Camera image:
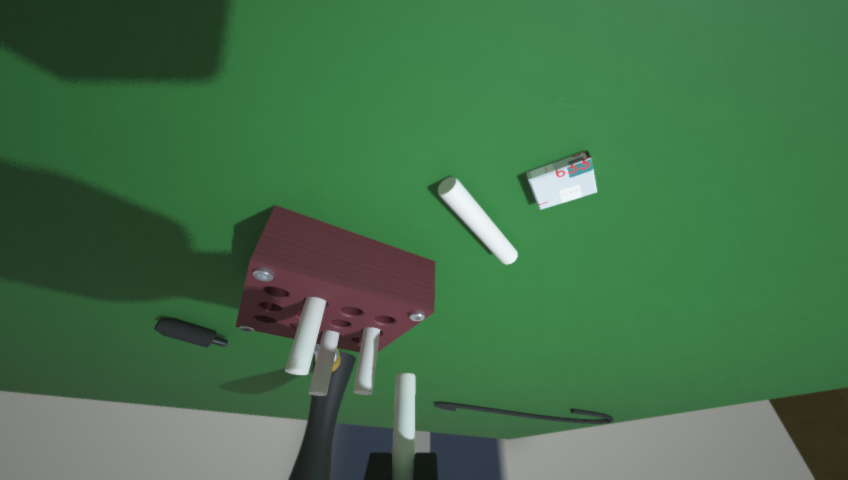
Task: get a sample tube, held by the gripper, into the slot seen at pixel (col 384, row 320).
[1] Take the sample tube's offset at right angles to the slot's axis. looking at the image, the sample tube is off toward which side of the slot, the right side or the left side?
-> the right side
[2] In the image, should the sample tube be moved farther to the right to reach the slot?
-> No
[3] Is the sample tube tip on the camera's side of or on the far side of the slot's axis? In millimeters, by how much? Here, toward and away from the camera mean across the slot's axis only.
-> 1.5 mm to the far side
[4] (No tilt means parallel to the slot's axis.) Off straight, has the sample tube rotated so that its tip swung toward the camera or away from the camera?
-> Toward the camera
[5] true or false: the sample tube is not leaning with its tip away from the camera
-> true
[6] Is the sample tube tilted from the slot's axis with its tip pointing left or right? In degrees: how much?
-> 2.7° left
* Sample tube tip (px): [405, 374]
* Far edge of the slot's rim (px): [384, 324]
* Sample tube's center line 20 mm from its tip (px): [404, 430]
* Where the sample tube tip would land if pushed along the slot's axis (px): [409, 323]
